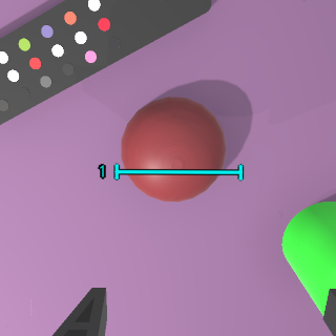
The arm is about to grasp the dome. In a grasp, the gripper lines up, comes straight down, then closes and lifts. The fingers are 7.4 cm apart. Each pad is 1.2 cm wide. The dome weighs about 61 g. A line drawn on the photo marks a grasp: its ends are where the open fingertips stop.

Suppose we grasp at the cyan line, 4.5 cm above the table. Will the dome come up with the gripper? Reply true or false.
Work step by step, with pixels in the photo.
Open fingertips: (116, 171) and (240, 172)
Way in: clear.
Between the pads: nothing. They close 0.8 cm short of it.
Answer: false
